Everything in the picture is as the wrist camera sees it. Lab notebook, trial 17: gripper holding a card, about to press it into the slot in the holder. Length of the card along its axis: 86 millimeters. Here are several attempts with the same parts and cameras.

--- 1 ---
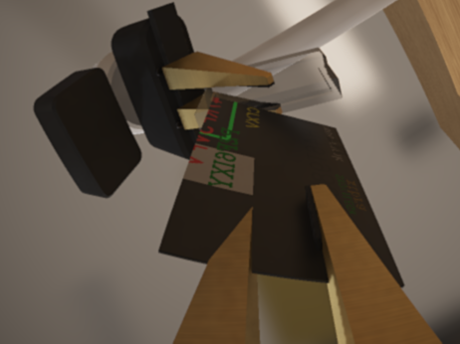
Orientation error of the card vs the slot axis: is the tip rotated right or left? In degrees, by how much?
0°
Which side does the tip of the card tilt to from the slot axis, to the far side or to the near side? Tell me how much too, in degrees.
0°
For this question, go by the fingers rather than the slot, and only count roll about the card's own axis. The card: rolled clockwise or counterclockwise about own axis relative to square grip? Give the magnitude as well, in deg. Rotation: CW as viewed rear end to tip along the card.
Clockwise, 21°

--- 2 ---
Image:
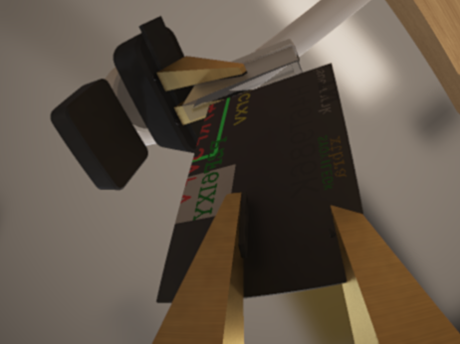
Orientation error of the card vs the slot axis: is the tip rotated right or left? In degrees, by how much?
Right, 2°
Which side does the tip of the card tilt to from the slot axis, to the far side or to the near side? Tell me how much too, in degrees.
Near side, 15°
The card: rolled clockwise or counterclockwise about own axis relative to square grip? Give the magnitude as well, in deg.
Counterclockwise, 19°

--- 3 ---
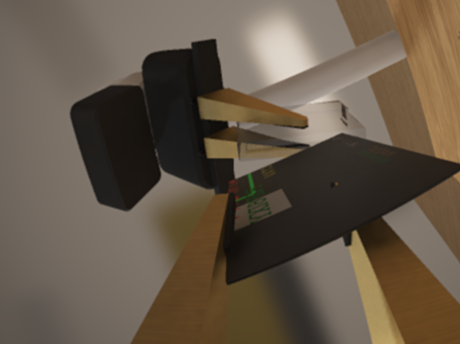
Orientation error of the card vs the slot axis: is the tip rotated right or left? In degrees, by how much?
Left, 7°
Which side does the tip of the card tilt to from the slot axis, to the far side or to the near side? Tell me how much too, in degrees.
Far side, 12°
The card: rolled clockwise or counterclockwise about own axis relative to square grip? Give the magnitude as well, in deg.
Counterclockwise, 17°

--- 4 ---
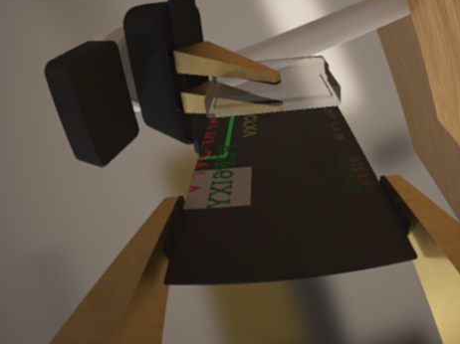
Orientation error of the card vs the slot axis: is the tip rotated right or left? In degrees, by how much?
0°
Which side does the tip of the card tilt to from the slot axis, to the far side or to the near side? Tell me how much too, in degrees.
0°
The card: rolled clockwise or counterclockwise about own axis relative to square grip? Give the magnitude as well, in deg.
0°

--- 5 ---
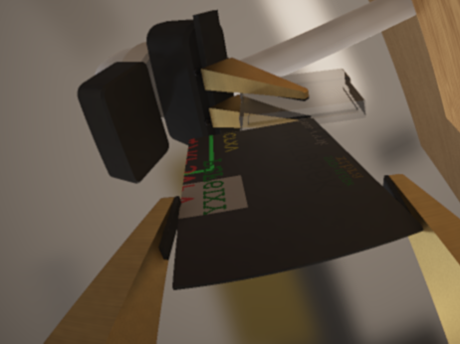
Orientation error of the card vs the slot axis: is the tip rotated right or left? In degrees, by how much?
Left, 9°
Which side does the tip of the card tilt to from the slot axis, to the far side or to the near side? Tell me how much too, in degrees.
Far side, 6°
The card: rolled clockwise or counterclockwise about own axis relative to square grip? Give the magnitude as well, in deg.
Counterclockwise, 1°

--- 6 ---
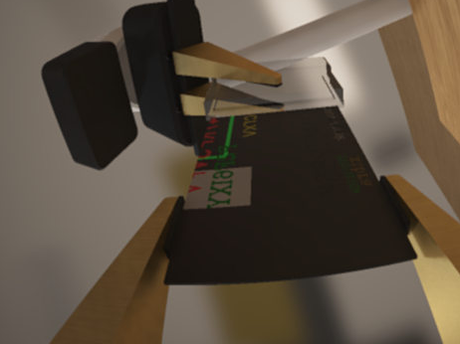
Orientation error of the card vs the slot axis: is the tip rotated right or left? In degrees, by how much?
0°
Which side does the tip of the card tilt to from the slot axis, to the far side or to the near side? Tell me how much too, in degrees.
0°
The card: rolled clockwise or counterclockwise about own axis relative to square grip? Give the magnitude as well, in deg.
0°

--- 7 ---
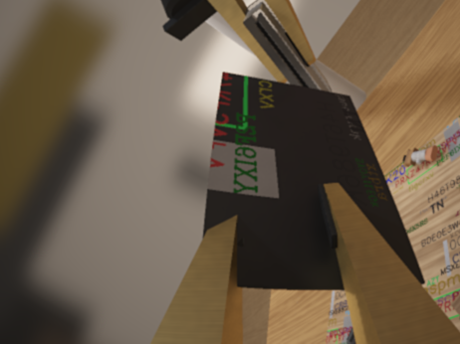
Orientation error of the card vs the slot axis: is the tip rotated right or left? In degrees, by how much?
0°
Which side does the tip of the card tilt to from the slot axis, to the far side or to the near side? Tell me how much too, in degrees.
Near side, 12°
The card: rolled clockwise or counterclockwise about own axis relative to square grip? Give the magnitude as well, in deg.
Clockwise, 19°

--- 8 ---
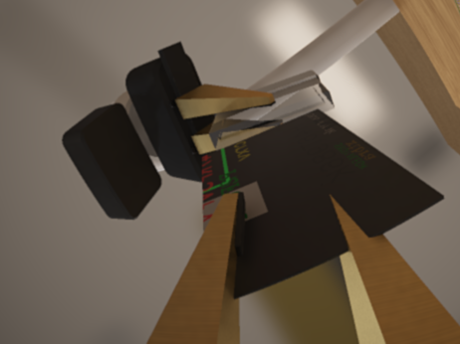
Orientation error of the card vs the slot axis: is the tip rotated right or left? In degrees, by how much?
Left, 9°
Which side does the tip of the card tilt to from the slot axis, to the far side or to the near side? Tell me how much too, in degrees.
Far side, 2°
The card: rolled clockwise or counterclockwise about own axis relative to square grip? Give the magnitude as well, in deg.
Counterclockwise, 15°
